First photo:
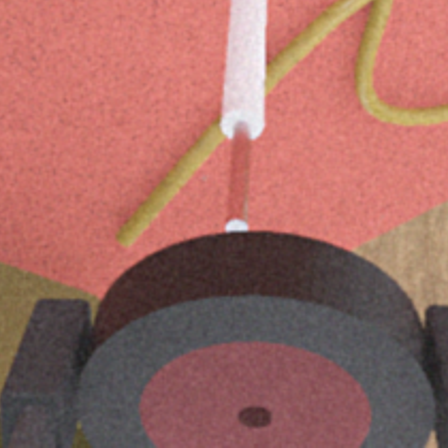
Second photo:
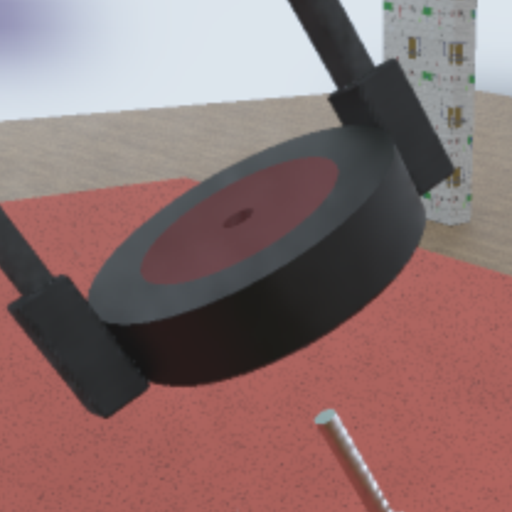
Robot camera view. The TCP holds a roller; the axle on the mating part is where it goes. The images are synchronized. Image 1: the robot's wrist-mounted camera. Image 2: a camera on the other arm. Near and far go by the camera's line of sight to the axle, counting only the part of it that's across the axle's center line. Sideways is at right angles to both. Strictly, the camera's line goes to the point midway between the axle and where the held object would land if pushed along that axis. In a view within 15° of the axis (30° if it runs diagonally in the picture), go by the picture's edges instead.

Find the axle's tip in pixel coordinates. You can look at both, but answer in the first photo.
[236, 227]
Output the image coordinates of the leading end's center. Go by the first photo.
[258, 344]
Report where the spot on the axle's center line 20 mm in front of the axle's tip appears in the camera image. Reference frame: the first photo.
[231, 331]
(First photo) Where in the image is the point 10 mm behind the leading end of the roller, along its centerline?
[255, 408]
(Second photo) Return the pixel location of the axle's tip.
[324, 416]
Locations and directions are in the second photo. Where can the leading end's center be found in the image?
[278, 284]
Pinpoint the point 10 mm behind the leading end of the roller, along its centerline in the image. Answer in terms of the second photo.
[242, 225]
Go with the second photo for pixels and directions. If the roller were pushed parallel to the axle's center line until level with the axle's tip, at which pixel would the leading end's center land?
[343, 401]
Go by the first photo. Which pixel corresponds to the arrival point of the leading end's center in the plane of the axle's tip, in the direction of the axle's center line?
[260, 226]
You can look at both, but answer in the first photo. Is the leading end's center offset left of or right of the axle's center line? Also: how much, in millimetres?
Right, 4.1 mm
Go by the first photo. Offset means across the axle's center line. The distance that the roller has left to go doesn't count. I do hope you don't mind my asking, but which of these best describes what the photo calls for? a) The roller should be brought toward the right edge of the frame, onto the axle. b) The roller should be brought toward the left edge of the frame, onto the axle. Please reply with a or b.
b
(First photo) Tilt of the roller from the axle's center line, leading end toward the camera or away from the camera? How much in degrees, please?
Away, 1 degree
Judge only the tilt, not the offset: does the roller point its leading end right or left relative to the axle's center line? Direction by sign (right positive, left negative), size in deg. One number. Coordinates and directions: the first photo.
+1
